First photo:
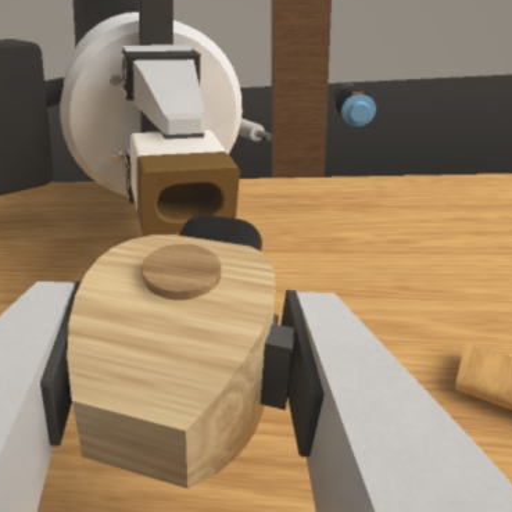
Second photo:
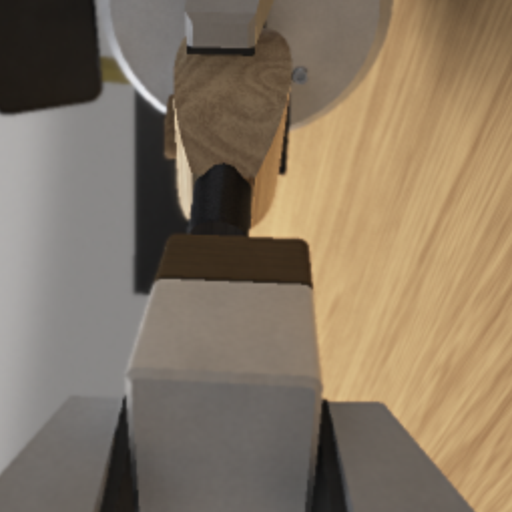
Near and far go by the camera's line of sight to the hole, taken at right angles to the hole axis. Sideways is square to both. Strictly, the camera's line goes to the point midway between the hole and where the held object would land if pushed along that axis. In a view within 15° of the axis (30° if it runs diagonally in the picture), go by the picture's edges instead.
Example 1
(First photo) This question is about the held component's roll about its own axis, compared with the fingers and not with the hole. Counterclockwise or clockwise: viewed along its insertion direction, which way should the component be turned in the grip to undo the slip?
It should be turned clockwise in the grip.

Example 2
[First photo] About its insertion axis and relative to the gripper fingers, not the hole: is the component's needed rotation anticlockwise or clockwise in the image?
clockwise

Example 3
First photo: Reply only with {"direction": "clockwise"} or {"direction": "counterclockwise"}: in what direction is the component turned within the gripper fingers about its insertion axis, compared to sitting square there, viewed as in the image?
{"direction": "counterclockwise"}

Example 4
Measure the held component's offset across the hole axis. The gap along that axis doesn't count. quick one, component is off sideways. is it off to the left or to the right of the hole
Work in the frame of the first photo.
to the right

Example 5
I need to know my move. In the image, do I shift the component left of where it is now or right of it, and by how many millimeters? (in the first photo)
Left of it, 3.6 mm

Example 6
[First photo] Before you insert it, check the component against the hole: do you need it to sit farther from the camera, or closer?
Farther

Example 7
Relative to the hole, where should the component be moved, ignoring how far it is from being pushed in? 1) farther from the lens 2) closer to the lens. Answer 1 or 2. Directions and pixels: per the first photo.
1

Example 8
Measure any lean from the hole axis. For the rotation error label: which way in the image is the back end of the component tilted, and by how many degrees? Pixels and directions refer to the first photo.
Left, 26.3°

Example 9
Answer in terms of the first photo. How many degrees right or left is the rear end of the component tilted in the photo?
26.3° left.

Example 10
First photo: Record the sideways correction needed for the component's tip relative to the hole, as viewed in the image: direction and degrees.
Left, 26.3°

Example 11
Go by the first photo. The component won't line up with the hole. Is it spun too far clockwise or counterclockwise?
It's spun 2.8° too far counterclockwise.
